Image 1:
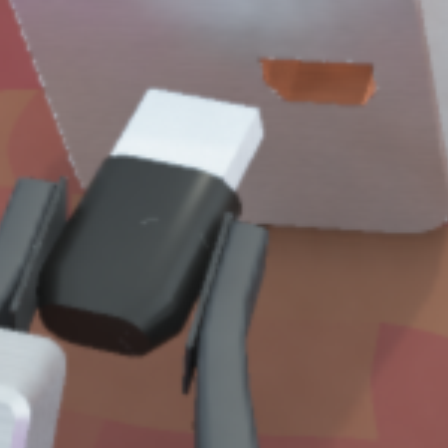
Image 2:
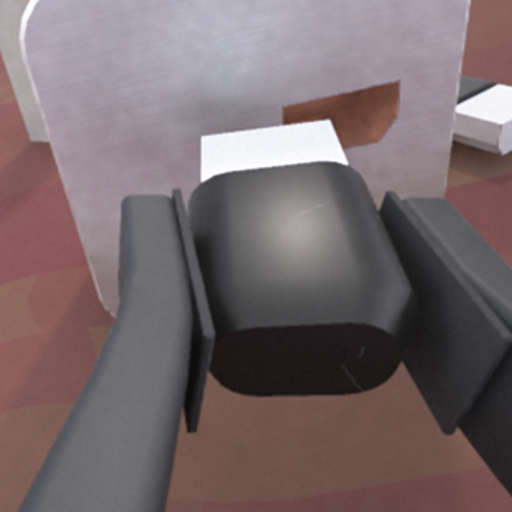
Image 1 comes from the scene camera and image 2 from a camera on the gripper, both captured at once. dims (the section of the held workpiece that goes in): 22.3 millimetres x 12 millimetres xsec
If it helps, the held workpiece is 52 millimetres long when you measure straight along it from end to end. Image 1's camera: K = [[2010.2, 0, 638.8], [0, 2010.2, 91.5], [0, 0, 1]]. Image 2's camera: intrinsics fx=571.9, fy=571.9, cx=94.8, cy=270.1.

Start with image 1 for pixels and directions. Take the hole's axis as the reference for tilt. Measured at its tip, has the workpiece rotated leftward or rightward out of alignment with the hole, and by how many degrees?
Rightward, 7.2°

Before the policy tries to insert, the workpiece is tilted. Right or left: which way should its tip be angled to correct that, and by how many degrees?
Left, 7.2 degrees

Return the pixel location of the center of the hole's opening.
(319, 82)

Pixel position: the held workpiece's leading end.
(209, 119)

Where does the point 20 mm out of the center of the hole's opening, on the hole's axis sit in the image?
(296, 158)

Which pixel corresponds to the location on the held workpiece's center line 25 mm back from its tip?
(156, 216)

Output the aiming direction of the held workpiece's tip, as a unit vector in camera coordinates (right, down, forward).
[0.25, -0.71, 0.66]

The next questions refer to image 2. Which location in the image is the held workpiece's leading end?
(265, 157)

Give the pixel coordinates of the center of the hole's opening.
(339, 122)

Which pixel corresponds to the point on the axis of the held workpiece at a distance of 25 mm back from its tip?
(278, 232)

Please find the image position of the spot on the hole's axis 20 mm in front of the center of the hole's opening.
(375, 167)

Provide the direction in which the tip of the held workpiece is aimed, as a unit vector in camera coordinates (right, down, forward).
[0.15, -0.61, 0.78]

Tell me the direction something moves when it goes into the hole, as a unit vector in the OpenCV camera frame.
[0.02, -0.60, 0.80]

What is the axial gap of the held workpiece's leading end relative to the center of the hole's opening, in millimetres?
15 mm

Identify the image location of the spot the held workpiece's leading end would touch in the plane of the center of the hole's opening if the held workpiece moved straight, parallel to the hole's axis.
(249, 126)

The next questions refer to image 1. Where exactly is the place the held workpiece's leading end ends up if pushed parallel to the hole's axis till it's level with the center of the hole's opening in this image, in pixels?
(228, 64)

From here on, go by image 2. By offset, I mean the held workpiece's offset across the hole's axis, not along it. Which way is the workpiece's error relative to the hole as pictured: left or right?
Left

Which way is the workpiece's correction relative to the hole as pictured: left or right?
Right
